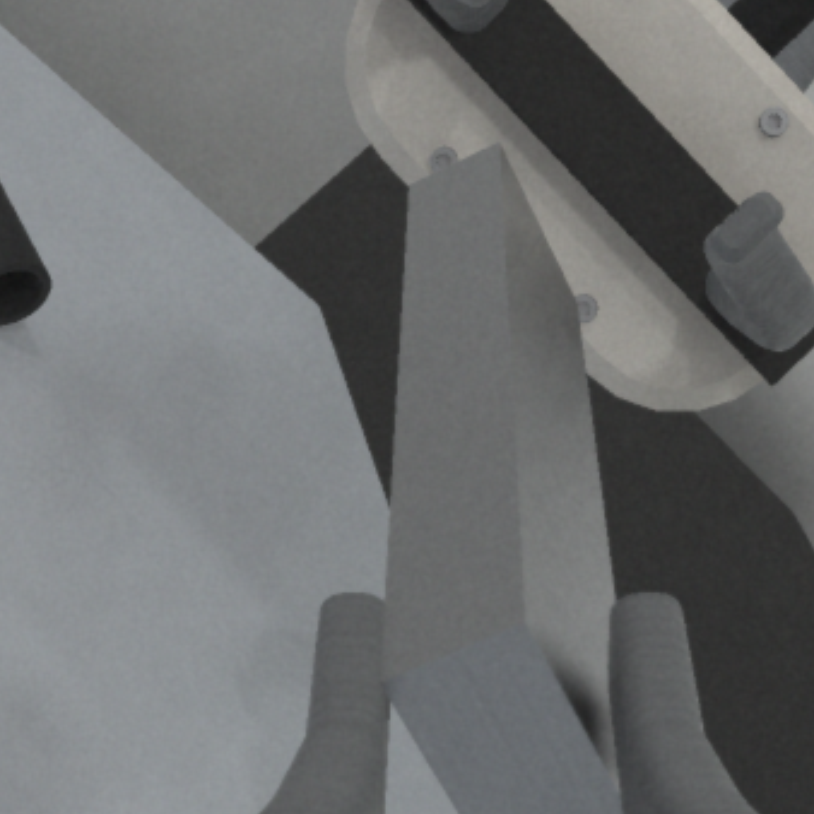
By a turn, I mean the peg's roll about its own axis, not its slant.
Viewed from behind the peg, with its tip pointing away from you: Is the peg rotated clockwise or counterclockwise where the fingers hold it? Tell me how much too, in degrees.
counterclockwise, 26.1°
